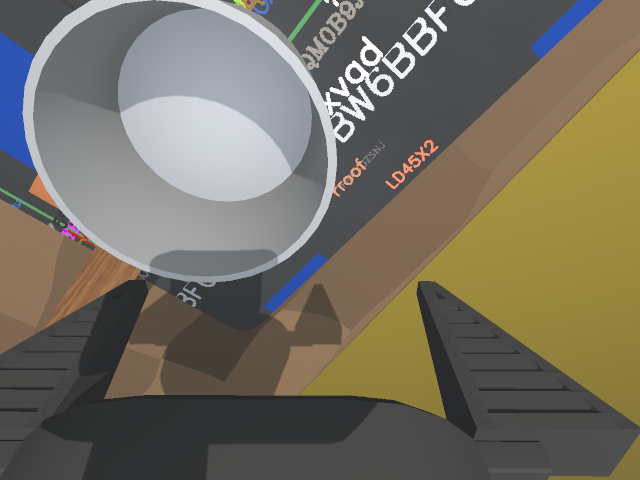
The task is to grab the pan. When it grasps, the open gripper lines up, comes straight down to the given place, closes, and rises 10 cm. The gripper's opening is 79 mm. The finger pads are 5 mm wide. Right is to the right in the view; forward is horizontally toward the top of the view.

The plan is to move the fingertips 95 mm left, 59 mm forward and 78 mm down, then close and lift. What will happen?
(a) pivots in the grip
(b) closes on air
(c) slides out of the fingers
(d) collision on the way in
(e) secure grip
a
